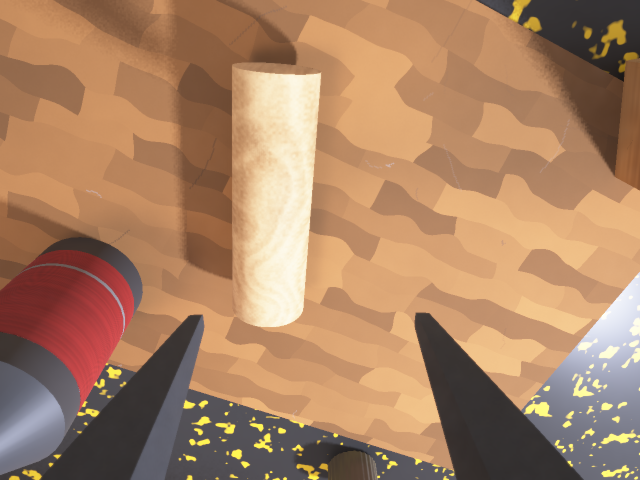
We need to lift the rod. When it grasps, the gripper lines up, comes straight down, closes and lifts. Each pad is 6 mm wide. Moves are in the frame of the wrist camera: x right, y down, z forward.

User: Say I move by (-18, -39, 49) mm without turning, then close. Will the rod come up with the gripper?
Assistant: No

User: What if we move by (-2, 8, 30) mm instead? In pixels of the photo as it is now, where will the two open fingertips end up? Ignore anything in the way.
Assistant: (215, 327) and (394, 325)

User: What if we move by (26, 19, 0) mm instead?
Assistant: (278, 373) and (488, 371)
